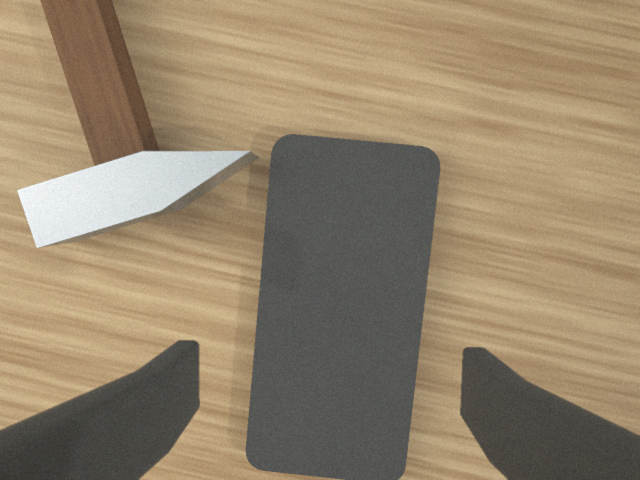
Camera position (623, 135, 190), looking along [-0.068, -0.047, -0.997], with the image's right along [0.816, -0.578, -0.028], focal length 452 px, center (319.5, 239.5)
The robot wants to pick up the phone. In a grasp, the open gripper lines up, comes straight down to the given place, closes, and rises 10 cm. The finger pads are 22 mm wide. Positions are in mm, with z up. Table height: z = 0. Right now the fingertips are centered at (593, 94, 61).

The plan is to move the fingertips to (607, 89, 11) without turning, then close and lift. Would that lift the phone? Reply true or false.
false

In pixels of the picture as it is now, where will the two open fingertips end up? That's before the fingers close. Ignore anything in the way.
(270, 318) and (461, 323)

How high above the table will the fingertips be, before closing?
11 mm
